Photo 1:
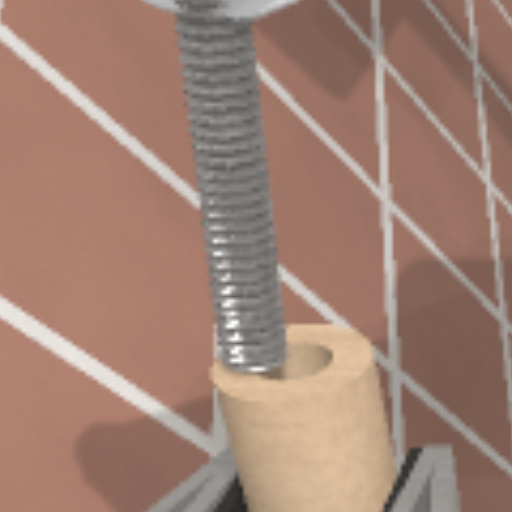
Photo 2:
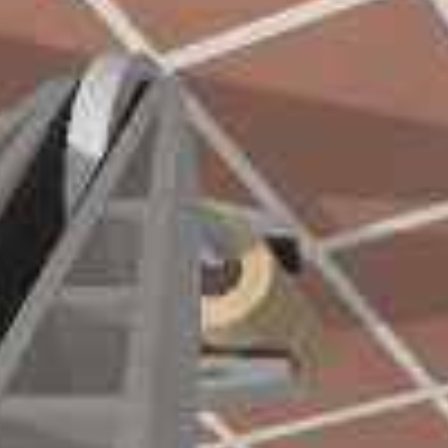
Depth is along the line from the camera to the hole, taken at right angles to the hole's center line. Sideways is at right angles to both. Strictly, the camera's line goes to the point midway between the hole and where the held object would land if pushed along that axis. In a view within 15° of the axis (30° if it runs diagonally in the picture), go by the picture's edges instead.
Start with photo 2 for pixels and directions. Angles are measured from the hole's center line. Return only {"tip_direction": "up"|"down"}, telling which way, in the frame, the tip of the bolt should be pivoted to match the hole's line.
{"tip_direction": "down"}
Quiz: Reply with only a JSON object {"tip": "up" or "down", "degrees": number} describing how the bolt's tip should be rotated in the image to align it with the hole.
{"tip": "down", "degrees": 6}
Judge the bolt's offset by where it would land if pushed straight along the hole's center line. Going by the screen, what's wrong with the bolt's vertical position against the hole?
It's high
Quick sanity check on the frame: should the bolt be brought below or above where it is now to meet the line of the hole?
Below
